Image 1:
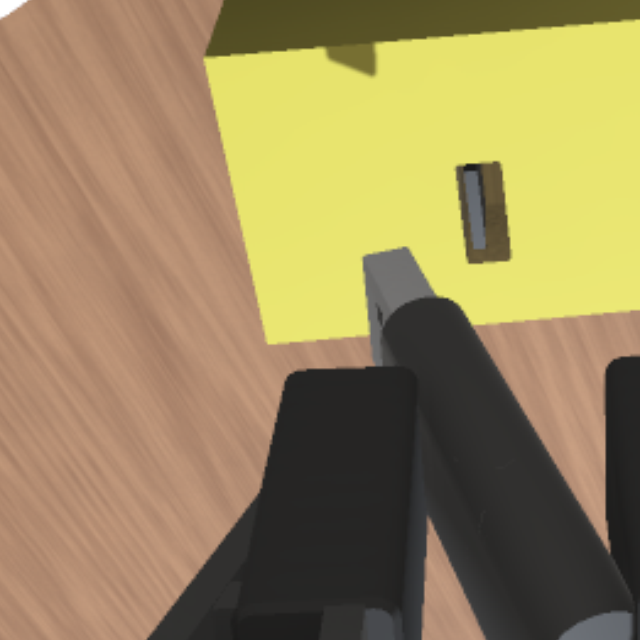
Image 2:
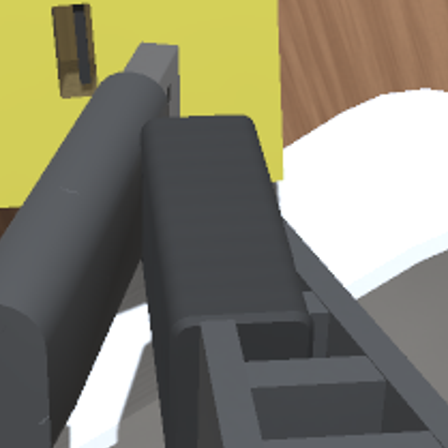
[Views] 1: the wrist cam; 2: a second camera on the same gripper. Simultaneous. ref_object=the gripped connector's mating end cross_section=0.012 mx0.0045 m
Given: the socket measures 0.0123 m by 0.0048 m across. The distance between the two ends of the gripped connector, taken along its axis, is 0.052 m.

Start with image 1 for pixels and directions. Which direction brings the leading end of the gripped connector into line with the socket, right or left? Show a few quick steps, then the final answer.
Tip at [389, 303], socket at [483, 213]
Gap along the axis ≈ 14.5 mm
Pushed straight in, it lands at [395, 223]
Its miss has a component of 88.2 px left
Scale that way ≈ 9.65 px/mm
Offset = 88.2 / 9.65 = 9.1 mm
Answer: right
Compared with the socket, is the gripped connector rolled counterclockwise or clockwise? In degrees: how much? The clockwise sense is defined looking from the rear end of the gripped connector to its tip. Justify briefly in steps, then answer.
Across its tip, its midline runs from [366, 308] to [412, 298]
Matched to the socket, that would run from [366, 309] to [412, 296]
So it's rolled about 4° clockwise
Answer: clockwise, 4°
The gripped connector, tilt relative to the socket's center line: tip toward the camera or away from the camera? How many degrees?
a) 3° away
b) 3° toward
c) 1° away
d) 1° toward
a
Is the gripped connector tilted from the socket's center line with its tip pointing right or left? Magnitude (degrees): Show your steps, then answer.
Tip at [389, 303]
30 mm back along its center line: [490, 494]
If it were straight, that would be at [373, 522]
The difference has a component of 116.7 px right
At about 12.78 px/mm, that's 116.7 / 12.78 = 9.1 mm
Its rear end leans asin(9.1 / 30) = 18° that way, so its tip points left
Answer: left, 18°
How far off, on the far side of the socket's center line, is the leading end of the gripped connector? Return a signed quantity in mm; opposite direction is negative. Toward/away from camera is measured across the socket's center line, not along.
1.4
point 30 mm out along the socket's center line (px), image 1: [488, 393]
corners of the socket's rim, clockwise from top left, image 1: [454, 165], [501, 161], [511, 260], [467, 264]
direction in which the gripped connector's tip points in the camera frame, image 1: [-0.38, -0.46, 0.80]
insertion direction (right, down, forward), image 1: [-0.07, -0.52, 0.85]
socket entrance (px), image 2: [75, 51]
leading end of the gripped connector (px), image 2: [160, 92]
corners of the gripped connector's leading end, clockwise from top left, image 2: [140, 41], [179, 44], [180, 141], [141, 137]
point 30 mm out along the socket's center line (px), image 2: [81, 164]
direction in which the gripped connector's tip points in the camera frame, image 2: [0.25, -0.36, 0.90]
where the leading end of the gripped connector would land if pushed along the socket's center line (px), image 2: [150, 43]
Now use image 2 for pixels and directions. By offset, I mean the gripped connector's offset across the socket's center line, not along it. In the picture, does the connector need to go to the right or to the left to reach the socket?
It needs to go to the left.
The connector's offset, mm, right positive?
9.2 mm
